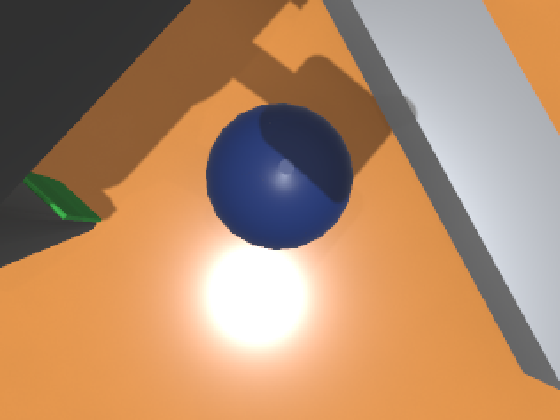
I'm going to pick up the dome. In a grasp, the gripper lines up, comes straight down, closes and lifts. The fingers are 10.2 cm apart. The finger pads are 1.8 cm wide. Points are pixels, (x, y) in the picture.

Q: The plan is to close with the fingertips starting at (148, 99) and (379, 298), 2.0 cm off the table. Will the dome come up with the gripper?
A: No
